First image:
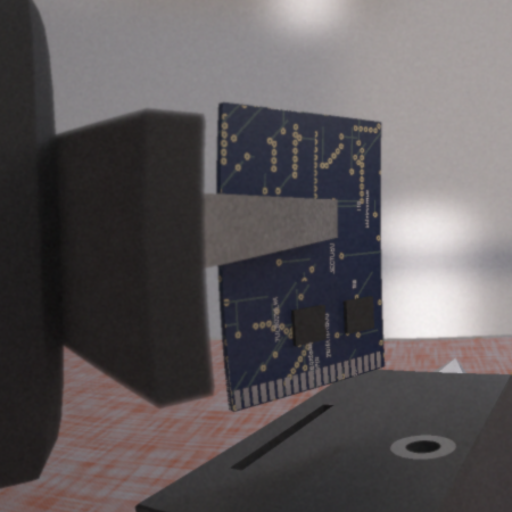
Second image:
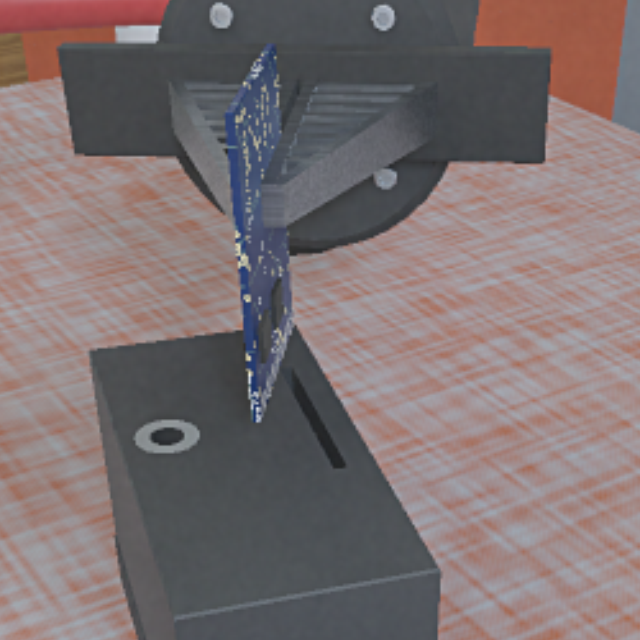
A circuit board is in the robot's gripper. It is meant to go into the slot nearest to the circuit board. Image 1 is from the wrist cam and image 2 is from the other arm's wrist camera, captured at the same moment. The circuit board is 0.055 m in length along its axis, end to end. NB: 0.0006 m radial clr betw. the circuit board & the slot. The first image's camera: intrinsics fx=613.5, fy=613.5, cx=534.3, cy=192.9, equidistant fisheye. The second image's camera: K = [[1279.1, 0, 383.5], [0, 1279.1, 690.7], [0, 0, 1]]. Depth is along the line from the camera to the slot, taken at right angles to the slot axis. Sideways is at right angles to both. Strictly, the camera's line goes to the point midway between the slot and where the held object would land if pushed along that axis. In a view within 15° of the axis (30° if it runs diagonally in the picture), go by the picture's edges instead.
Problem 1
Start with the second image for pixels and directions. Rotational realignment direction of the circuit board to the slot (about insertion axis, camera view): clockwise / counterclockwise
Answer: counterclockwise

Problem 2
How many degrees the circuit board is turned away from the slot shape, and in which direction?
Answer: 23° clockwise

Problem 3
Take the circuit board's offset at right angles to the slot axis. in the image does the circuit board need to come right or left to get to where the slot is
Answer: right

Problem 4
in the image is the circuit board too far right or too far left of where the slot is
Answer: too far left

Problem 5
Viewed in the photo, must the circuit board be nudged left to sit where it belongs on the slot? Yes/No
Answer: No

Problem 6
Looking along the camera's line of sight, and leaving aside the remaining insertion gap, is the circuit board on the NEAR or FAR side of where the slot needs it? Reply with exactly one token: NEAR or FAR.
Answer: NEAR

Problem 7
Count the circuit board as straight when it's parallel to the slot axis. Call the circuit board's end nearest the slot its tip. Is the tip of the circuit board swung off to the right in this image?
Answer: Yes.

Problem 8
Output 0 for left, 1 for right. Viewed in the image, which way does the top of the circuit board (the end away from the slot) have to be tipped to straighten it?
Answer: 1

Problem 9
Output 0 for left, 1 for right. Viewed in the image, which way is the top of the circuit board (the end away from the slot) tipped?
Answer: 0
